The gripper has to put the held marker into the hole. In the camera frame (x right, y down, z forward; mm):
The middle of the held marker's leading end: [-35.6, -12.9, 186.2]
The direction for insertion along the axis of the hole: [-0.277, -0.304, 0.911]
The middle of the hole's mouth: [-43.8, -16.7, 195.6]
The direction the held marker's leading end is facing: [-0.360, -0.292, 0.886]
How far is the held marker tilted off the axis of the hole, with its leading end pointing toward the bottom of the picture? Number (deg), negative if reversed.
0
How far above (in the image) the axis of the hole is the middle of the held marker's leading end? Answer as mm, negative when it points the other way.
-0.6
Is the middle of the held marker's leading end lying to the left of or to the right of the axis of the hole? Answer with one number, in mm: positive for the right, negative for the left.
5.1
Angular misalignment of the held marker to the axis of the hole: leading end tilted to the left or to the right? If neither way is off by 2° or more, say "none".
left
